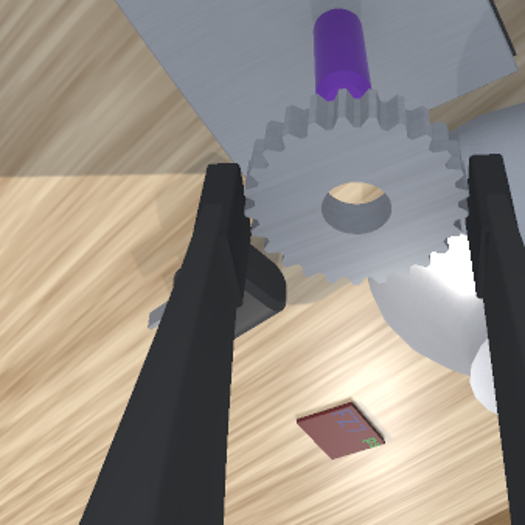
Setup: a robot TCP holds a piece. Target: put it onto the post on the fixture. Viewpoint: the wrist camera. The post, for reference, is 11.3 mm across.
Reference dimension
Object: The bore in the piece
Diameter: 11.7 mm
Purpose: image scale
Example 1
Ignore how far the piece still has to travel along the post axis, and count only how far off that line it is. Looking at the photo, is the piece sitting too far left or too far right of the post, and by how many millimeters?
Too far right, 0.7 mm
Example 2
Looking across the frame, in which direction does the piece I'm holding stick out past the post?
To the right.
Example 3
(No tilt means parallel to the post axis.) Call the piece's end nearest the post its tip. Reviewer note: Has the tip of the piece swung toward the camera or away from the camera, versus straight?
The tip has swung 2° toward the camera.
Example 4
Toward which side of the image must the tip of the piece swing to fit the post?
Left
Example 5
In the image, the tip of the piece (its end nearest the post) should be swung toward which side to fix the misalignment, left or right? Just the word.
left
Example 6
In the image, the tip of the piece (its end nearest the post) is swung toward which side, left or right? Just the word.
right
